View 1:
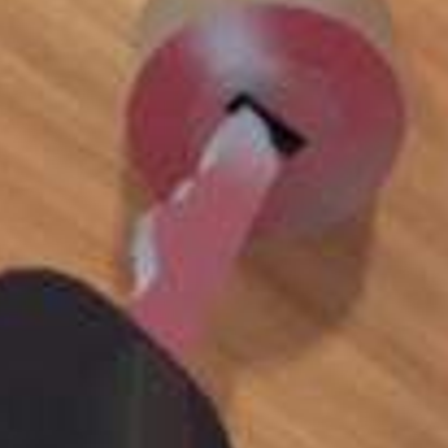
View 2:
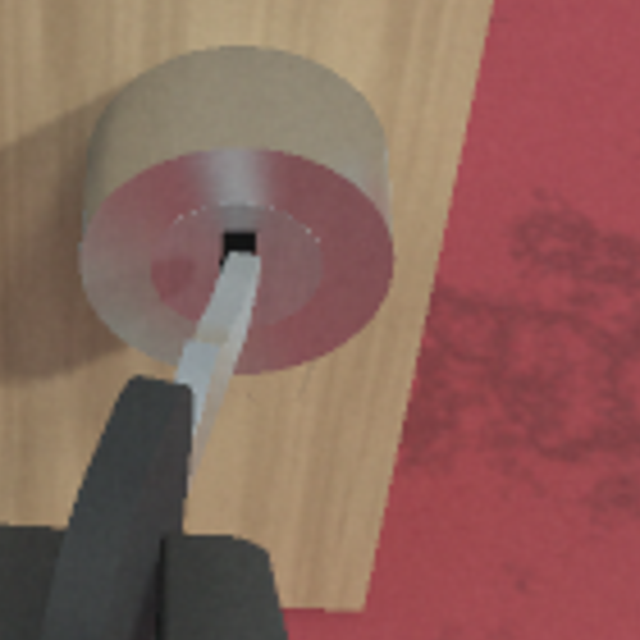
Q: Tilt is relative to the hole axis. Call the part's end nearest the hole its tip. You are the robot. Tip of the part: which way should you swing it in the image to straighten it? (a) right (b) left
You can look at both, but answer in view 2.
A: b
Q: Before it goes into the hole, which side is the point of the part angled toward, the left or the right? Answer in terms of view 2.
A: It's angled toward the right.
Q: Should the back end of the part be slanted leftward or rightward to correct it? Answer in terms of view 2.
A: It should be slanted rightward.
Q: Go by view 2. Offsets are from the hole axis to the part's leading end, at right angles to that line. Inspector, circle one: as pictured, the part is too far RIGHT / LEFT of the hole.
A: Right
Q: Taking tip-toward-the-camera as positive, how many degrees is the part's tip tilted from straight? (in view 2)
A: -13 degrees
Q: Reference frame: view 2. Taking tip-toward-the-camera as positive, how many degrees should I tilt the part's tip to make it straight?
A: 13 degrees
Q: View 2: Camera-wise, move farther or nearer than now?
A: Farther
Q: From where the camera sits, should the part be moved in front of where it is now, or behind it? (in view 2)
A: behind
